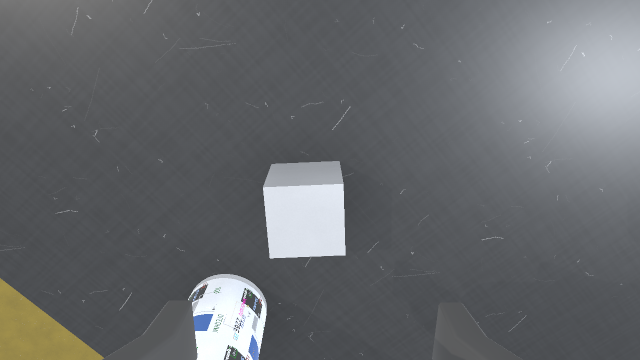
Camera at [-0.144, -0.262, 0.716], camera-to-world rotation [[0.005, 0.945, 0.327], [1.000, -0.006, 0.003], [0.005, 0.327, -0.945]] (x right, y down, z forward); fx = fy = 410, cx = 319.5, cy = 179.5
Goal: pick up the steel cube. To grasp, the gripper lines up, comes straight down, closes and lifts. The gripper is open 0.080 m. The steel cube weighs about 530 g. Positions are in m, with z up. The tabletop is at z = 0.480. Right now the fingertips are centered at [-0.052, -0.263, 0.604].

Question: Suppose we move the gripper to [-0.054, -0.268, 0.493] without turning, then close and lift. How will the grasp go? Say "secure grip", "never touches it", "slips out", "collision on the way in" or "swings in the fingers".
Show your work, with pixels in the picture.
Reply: Open fingertips: [239, 200] and [375, 201]
Their height above the table: 0.013 m
Way in: clear.
The fingers overlap it by 0.028 m from their tips.
Width at the pads: 0.041 m
Once gripped, the pads press on it head-on.
Weight: about 530 g
Center of mass: [306, 207], 0.001 m horizontally from the middle of where it's gripped
The pads can hold that.
Answer: secure grip

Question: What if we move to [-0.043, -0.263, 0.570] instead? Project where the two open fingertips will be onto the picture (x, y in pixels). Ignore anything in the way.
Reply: [220, 292] and [411, 294]

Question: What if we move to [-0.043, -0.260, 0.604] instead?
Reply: [206, 352] and [441, 354]

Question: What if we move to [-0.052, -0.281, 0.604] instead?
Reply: [139, 331] and [380, 332]

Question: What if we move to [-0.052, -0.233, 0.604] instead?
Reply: [285, 330] and [525, 331]
